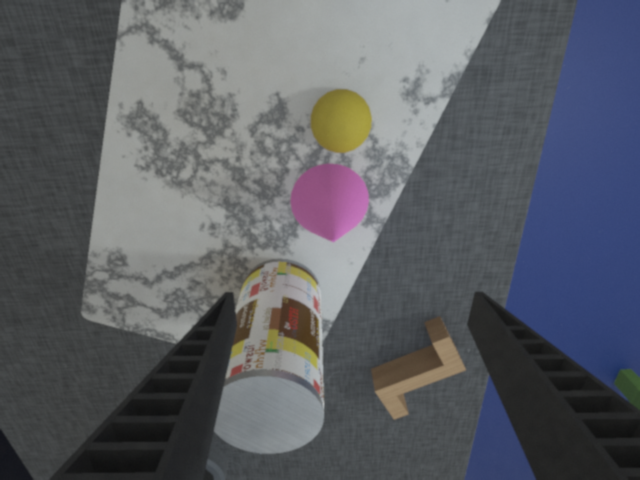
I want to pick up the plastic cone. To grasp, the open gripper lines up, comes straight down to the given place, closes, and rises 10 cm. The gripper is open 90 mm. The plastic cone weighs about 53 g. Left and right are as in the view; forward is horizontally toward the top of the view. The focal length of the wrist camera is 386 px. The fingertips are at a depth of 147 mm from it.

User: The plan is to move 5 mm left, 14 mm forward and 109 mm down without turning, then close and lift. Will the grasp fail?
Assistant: Yes.

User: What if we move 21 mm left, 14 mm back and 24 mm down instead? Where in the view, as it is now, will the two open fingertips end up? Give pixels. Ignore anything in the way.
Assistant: [201, 300] and [401, 299]

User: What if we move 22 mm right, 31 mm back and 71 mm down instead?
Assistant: [300, 275] and [454, 275]

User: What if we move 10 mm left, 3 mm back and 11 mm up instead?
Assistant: [204, 334] and [453, 334]

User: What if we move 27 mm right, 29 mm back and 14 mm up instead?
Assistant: [306, 392] and [538, 390]

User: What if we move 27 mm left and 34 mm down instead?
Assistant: [189, 263] and [386, 263]

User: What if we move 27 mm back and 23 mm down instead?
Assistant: [250, 323] and [442, 323]

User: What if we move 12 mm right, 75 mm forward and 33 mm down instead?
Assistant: [263, 86] and [507, 88]
